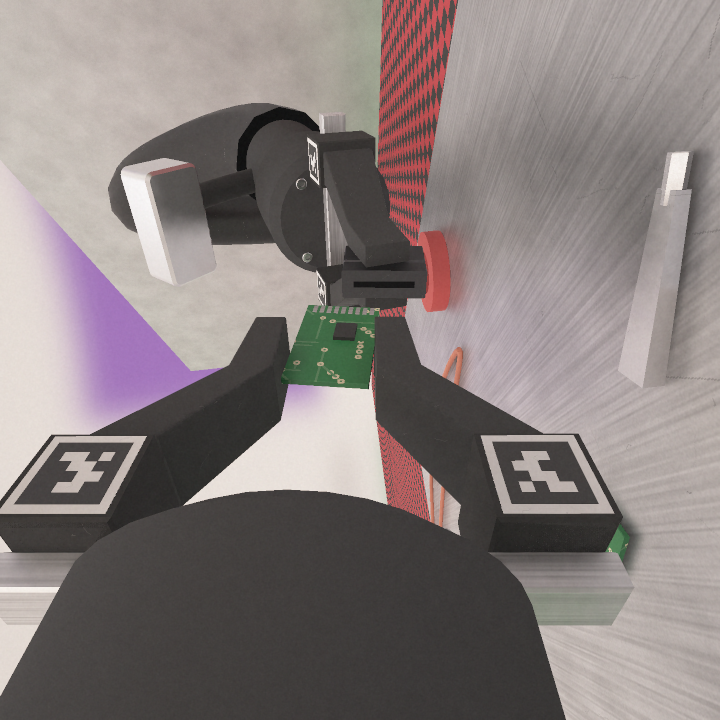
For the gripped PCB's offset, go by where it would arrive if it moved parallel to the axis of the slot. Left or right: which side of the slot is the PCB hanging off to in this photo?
left

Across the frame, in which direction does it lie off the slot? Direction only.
left

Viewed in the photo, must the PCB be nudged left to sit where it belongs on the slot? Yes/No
No

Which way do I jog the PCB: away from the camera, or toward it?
away

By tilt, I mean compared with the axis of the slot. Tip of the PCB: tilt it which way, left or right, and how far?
4° to the left

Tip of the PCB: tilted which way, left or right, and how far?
4° to the right

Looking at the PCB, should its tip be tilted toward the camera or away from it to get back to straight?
away
